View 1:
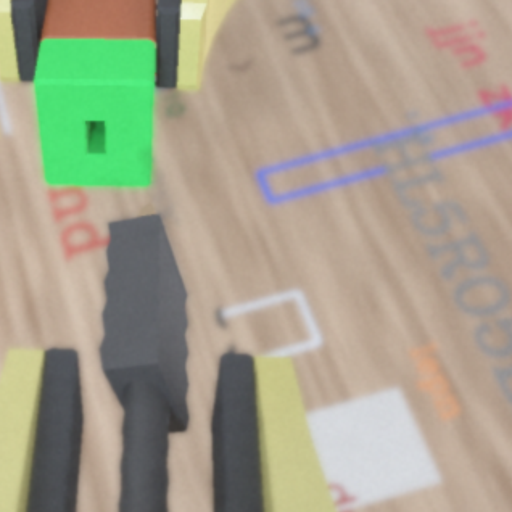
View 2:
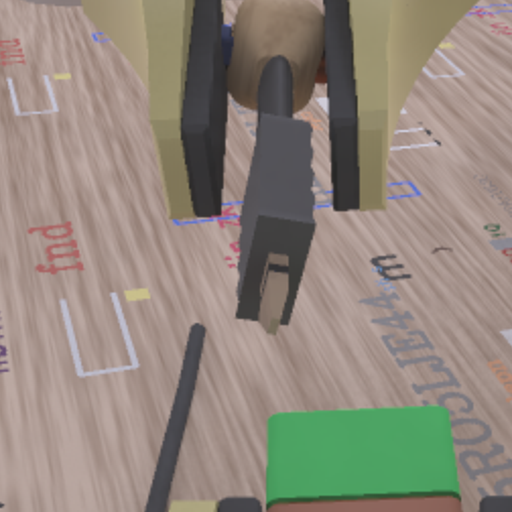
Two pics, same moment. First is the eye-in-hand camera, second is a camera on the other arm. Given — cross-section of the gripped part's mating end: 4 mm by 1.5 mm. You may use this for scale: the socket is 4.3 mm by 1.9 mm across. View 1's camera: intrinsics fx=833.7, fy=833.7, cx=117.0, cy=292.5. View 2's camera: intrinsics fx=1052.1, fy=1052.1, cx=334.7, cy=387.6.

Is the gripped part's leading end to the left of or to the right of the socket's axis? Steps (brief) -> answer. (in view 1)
Leading end at (150, 210), socket at (95, 139)
Gap along the axis ≈ 12.2 mm
Pushed straight in, it lands at (153, 122)
Its miss has a component of 56.3 px to the right
Scale that way ≈ 9.92 px/mm
Offset = 56.3 / 9.92 = 5.7 mm
Answer: Right

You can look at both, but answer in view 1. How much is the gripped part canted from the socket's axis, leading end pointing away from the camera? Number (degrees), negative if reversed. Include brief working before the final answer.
If it were straight, the gripped part would be seen about 45° from end-on
It's seen about 46° from end-on
Its back end leans 46 - 45 = 1° further from the camera, so its leading end points nearer to the camera
Answer: -1

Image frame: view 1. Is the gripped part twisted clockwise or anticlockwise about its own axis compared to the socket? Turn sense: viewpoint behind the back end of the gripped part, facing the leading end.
Anticlockwise

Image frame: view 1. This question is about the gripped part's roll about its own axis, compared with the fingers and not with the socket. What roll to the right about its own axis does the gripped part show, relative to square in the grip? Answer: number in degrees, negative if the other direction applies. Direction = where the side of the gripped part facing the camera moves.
-15

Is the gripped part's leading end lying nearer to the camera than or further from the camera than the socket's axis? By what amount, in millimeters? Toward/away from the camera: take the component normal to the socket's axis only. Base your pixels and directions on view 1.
Nearer, 2.6 mm

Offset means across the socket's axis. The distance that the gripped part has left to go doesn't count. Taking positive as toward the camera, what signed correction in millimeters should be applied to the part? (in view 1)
-2.6 mm
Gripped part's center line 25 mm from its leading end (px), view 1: (145, 461)
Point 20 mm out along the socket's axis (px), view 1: (81, 290)
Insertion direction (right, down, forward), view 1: [0.04, -0.78, 0.63]
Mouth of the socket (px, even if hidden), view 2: (359, 471)
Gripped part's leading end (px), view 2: (273, 326)
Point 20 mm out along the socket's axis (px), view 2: (347, 274)
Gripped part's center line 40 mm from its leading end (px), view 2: (275, 47)
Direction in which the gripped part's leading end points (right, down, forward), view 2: [0.03, 0.74, -0.67]
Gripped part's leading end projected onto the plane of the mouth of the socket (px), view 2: (272, 455)
